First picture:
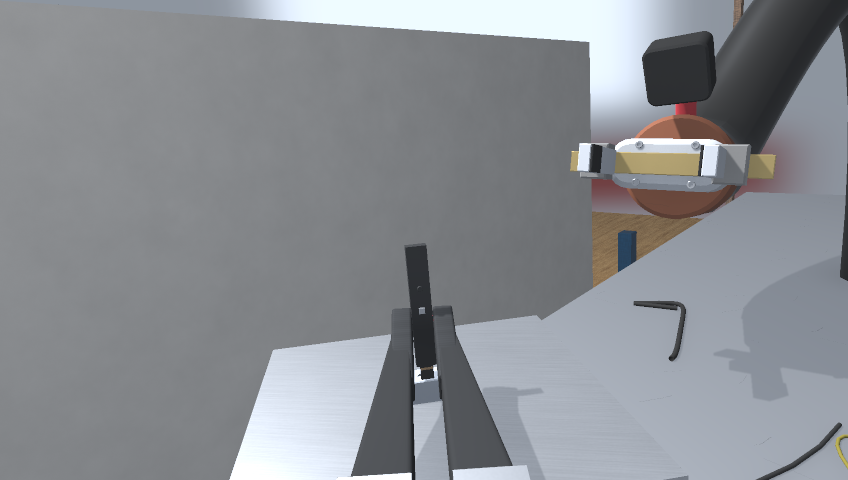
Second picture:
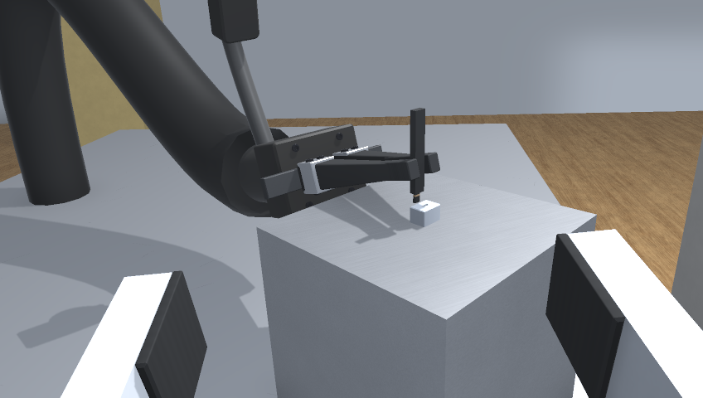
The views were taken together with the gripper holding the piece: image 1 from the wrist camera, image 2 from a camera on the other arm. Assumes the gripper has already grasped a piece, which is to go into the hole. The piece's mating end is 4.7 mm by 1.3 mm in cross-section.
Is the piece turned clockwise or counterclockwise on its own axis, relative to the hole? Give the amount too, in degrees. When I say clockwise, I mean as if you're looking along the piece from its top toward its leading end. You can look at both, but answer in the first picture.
Hard to tell from this view: probably between 8.0° clockwise and 25.0° counterclockwise. A closer look or another angle would help.

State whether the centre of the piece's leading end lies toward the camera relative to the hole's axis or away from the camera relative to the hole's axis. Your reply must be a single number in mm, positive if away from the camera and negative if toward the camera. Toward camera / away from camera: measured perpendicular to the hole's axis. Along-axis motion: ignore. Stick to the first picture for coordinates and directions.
-4.7
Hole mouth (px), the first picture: (423, 374)
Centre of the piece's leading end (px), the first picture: (427, 378)
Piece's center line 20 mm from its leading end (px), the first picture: (422, 325)
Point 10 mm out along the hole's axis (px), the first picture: (421, 349)
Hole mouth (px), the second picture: (425, 205)
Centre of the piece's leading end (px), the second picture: (416, 202)
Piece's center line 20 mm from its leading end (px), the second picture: (417, 165)
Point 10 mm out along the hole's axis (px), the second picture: (425, 187)
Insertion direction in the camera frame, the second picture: [0.05, 0.93, 0.35]
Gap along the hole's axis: 0.8 mm
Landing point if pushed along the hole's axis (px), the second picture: (416, 203)
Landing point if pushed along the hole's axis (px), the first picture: (427, 380)

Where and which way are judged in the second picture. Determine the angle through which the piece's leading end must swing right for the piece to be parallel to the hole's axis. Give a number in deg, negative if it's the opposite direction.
0.6

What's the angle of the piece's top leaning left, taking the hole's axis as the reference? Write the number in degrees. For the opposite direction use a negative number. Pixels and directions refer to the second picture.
-0.6
